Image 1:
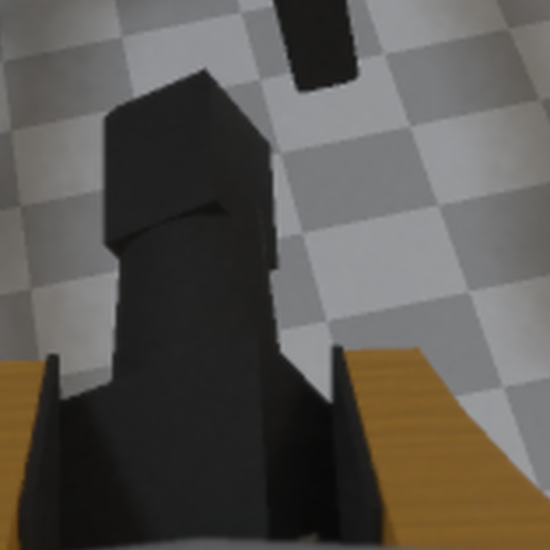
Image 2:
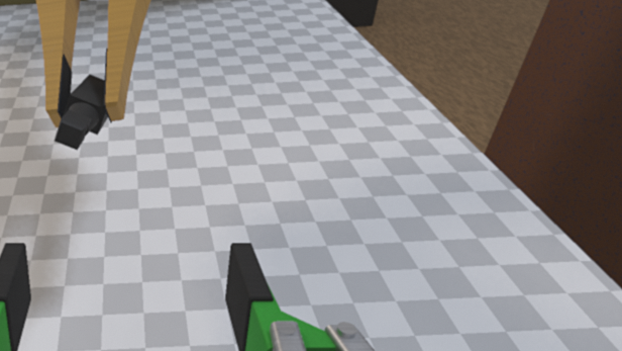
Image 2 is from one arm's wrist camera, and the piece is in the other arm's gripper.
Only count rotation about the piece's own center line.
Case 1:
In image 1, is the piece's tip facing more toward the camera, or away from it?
away
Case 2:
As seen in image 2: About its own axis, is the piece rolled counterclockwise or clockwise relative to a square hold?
clockwise
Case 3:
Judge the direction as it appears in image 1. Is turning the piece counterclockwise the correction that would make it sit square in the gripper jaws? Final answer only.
no
